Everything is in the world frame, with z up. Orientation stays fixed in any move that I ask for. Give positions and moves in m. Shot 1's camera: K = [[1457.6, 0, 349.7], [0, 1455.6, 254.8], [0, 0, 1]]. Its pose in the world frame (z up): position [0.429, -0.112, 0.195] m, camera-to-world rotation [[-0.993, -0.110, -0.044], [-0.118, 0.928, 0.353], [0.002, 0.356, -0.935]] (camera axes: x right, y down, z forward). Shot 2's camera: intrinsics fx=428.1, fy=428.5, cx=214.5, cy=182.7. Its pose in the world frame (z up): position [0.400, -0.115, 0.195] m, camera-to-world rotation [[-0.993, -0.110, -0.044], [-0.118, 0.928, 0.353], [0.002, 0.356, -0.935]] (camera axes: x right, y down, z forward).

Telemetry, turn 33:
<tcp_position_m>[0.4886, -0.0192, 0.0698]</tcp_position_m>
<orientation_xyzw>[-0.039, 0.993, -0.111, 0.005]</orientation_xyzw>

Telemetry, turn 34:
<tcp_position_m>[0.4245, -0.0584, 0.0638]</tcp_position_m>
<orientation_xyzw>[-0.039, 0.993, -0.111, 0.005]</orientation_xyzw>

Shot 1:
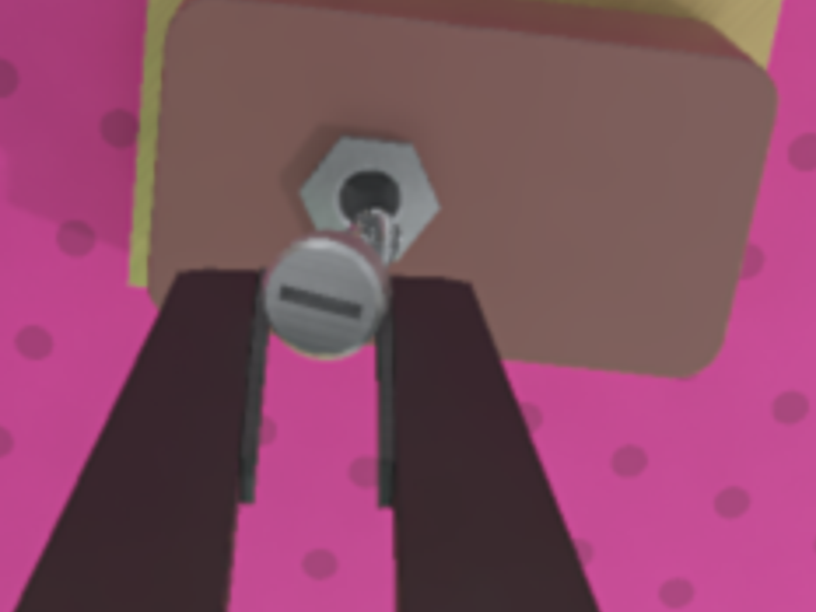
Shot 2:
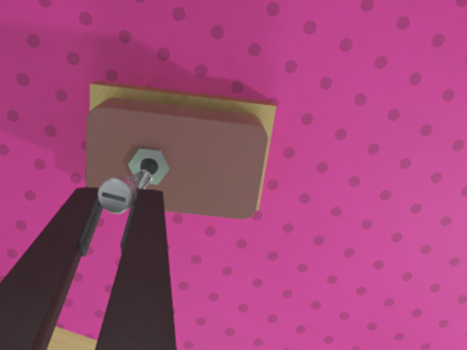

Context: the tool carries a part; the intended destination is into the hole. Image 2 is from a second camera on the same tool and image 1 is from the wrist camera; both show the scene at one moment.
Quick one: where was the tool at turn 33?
[0.4886, -0.0192, 0.0698]

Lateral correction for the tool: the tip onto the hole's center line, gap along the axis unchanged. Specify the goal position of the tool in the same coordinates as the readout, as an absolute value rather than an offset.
[0.4249, -0.0577, 0.0638]

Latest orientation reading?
[-0.039, 0.993, -0.111, 0.005]
